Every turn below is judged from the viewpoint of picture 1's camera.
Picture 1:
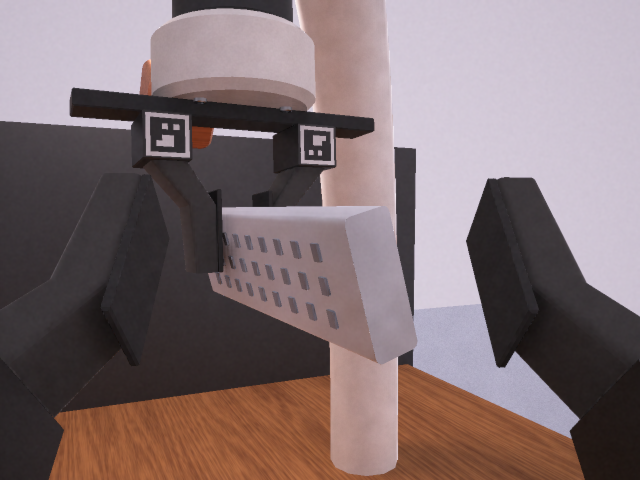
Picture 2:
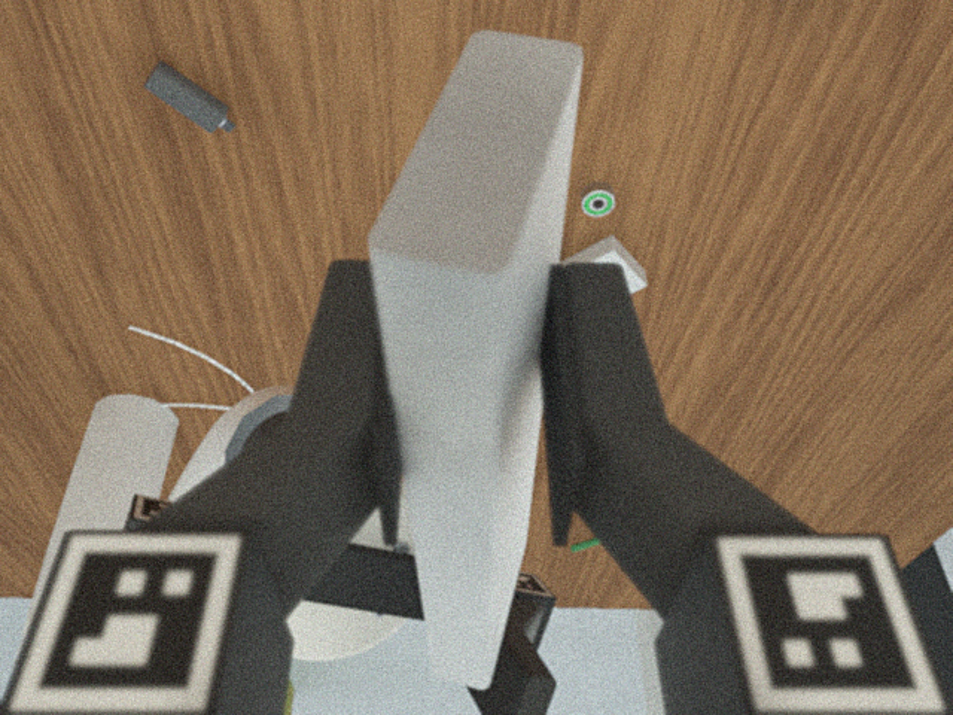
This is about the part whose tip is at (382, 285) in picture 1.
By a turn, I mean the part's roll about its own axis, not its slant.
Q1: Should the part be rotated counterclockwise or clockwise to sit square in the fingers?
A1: clockwise
